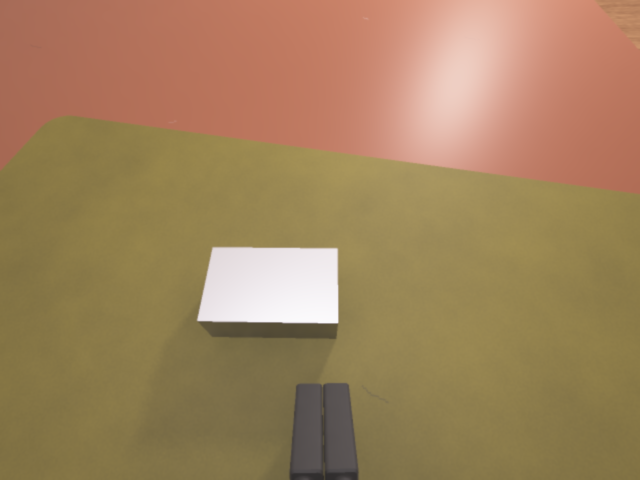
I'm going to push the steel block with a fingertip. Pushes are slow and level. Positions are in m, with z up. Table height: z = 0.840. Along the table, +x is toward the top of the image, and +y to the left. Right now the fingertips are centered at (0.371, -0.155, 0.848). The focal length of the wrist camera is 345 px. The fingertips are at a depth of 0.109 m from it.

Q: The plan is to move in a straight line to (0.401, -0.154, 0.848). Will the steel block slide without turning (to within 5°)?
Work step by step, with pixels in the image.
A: The push goes from (322, 401) to (319, 310).
In the image, it goes mostly up.
The center of mass is at (274, 293).
The push's line passes right of the center of mass.
Pushing up, right of the center of mass, turns it counterclockwise.
Answer: No
